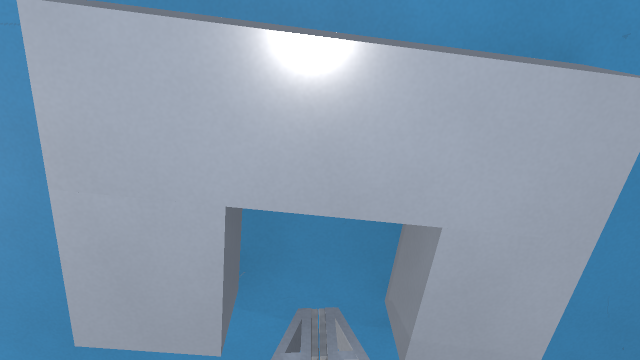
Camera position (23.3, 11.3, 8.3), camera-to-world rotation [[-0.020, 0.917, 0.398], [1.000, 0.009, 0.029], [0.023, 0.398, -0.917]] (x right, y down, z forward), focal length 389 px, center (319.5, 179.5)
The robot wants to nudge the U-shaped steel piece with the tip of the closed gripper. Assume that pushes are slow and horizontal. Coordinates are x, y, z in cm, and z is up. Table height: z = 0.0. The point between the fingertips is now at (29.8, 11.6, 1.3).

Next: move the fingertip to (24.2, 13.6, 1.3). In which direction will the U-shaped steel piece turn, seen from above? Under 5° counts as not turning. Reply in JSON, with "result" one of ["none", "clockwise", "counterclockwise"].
{"result": "counterclockwise"}

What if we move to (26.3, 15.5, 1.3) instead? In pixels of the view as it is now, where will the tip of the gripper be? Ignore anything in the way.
(517, 177)
